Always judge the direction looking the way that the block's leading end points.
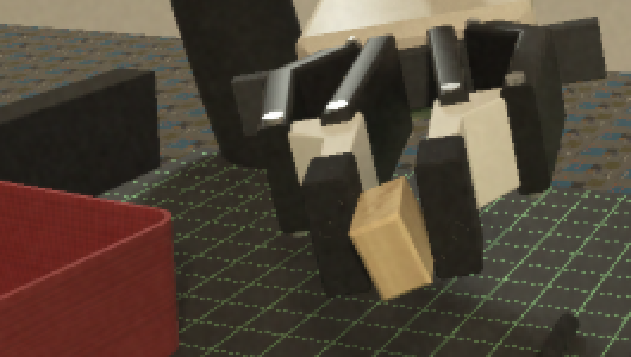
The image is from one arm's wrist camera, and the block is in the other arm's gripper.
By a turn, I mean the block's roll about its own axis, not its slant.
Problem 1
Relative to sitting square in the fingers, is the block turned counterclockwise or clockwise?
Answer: Clockwise
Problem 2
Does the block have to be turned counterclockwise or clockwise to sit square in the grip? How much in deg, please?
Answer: Counterclockwise, 13°
